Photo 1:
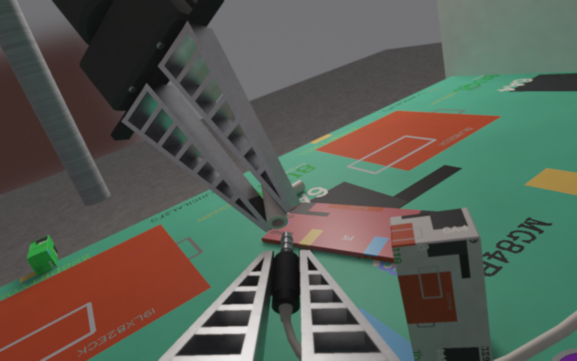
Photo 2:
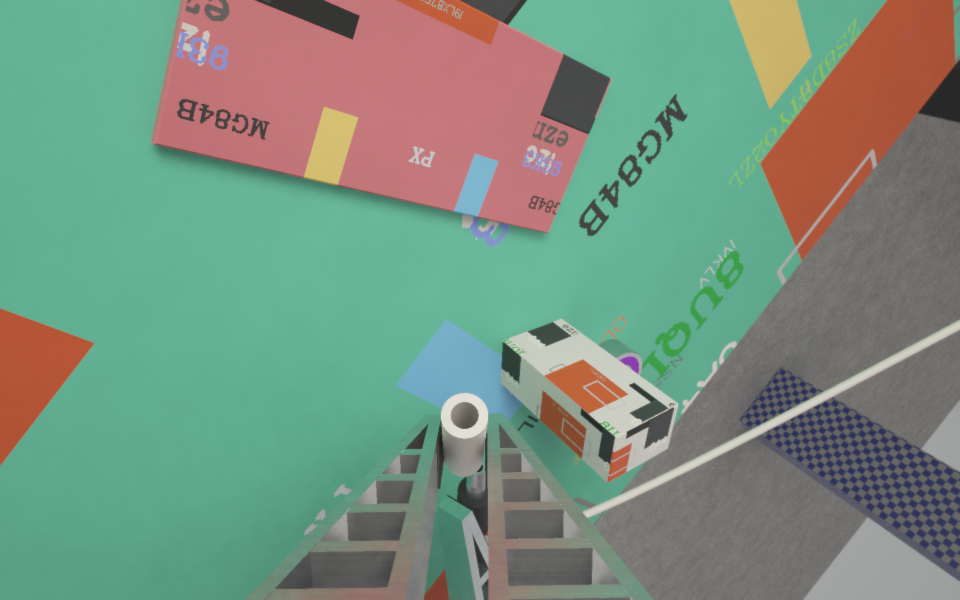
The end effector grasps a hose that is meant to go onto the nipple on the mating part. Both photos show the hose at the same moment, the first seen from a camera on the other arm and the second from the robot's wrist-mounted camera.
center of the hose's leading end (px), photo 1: (277, 222)
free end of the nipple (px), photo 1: (286, 235)
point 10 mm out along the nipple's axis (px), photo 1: (287, 221)
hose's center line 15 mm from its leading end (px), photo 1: (274, 203)
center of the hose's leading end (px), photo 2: (463, 457)
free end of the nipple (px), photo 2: (477, 467)
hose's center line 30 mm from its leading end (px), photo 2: (464, 424)
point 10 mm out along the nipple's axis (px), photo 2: (479, 451)
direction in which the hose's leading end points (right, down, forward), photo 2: [-0.04, 0.51, 0.86]
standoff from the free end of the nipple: 11 mm
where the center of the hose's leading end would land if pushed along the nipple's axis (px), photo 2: (462, 474)
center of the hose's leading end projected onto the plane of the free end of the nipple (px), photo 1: (277, 237)
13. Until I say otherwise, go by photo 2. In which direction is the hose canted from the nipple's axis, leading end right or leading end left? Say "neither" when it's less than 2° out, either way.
neither
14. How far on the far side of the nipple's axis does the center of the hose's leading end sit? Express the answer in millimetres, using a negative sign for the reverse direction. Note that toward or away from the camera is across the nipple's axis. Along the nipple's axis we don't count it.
-3
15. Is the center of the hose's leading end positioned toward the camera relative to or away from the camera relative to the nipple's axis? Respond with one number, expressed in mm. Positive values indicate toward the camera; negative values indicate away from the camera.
3
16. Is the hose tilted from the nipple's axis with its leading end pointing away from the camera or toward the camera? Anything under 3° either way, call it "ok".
away
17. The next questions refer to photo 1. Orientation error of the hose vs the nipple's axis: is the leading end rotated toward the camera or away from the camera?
away
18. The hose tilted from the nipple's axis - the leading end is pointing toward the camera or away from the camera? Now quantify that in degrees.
away, 7°
